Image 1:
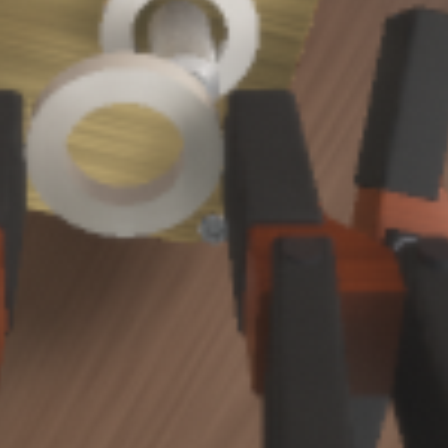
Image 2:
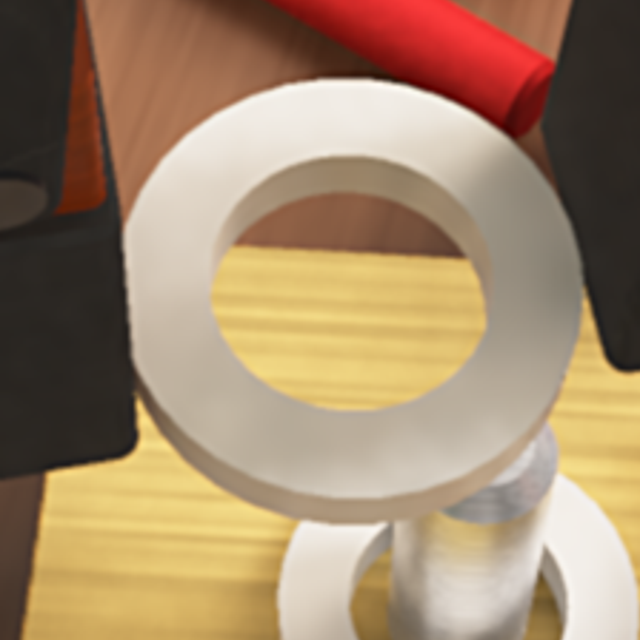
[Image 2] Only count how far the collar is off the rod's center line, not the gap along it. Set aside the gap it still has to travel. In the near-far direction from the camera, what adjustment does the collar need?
Move it farther from the camera.

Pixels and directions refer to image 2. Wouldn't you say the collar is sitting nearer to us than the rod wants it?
Yes

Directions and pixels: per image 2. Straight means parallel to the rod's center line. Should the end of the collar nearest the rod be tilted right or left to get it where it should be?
right

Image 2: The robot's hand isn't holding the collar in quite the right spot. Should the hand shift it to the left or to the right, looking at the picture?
It should shift it to the right.

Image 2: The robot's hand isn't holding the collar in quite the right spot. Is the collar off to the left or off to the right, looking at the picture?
It's off to the left.

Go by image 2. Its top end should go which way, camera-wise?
Away from the camera.

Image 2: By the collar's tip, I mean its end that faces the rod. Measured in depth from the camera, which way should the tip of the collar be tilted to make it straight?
Toward the camera

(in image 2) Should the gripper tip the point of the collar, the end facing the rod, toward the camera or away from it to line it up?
Toward the camera
